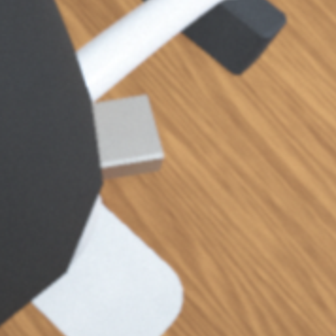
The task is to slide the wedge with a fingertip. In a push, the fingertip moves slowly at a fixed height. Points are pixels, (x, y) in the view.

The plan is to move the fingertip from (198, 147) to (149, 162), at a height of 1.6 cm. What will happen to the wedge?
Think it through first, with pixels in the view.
In the view, it goes mostly left.
The center of mass is at (115, 144).
The push's line passes below the center of mass.
Pushing left, below the center of mass, turns it clockwise.
Answer: It slides, and turns clockwise by about 15° (seen from above).
